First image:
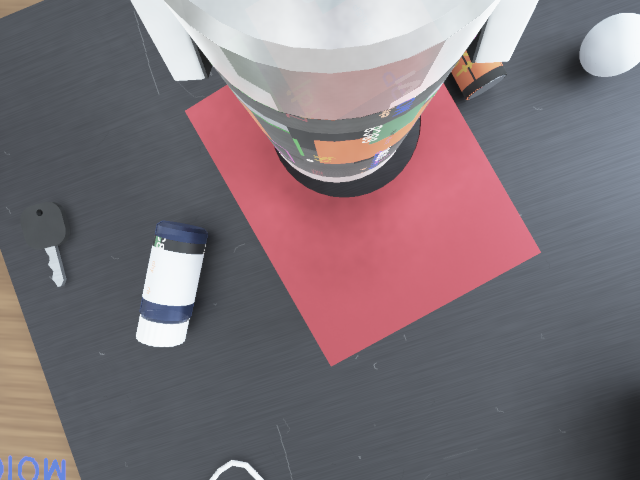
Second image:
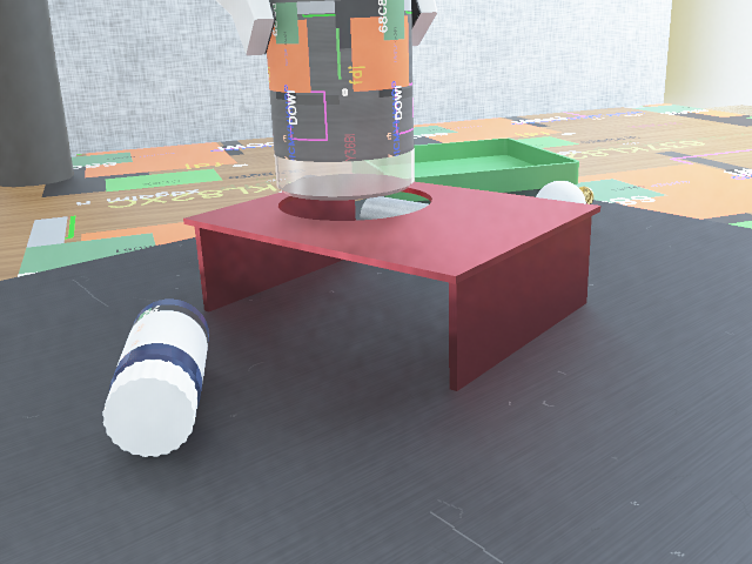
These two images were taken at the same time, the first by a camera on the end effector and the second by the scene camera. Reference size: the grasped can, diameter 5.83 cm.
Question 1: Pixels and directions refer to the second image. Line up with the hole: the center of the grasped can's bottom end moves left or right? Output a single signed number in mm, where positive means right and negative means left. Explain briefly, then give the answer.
Bottom at (346, 185), hole at (355, 201)
Gap along the axis ≈ 6.6 mm
Pushed straight in, it lands at (346, 201)
Its miss has a component of 8.4 px left
Scale that way ≈ 2.34 px/mm
Offset = 8.4 / 2.34 = 3.6 mm
Answer: 3.6
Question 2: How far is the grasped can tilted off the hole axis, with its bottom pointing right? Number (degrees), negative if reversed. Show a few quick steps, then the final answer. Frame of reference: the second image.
Bottom at (346, 185)
50 mm back along its center line: (340, 64)
If it were straight, that would be at (339, 64)
The difference has a component of 0.3 px right
At about 2.48 px/mm, that's 0.3 / 2.48 = 0.1 mm
Its tail end leans asin(0.1 / 50) = 0° that way
Answer: 0
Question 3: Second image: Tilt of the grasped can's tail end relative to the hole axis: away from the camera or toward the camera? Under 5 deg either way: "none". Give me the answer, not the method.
none
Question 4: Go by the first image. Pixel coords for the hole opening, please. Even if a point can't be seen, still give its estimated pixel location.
(344, 122)
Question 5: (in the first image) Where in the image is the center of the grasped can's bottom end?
(337, 113)
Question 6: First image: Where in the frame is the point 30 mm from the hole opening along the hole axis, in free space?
(345, 95)
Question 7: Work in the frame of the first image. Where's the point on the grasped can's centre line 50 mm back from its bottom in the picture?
(335, 51)
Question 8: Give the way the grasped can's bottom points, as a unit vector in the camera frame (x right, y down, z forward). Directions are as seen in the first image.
[0.06, -0.02, 1.00]
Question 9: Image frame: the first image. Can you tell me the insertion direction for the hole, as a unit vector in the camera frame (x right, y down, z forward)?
[0.06, -0.03, 1.00]
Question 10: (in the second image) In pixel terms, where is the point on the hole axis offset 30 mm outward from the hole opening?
(351, 130)
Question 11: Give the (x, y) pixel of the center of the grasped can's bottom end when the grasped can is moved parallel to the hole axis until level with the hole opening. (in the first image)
(337, 118)
